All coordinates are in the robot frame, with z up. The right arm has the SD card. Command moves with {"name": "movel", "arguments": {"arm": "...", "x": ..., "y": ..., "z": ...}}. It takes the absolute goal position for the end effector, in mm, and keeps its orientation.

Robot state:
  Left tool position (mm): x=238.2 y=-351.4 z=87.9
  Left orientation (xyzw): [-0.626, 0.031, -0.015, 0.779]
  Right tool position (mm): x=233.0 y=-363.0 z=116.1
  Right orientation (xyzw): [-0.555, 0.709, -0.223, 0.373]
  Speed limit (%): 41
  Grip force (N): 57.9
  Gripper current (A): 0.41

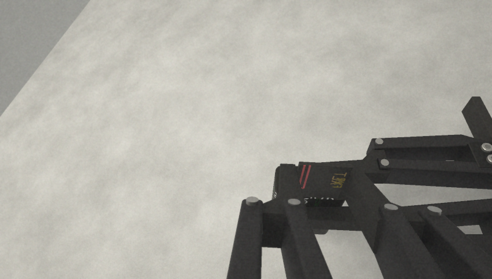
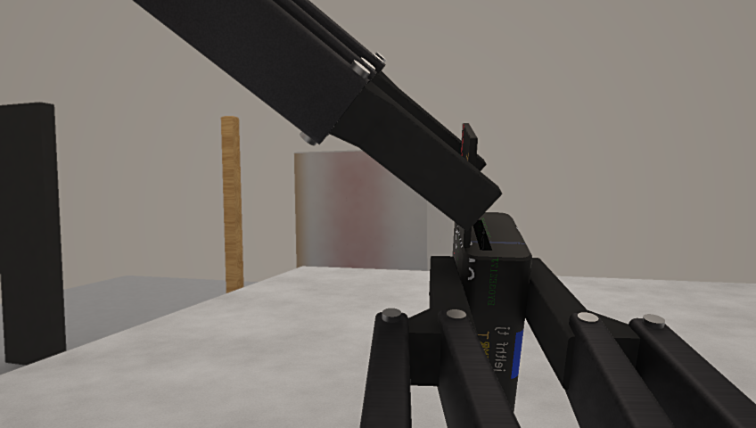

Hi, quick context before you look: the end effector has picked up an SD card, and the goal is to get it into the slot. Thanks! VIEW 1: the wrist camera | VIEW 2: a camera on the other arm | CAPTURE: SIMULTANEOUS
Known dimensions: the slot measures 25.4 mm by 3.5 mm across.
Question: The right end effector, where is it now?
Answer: x=233.0 y=-363.0 z=116.1
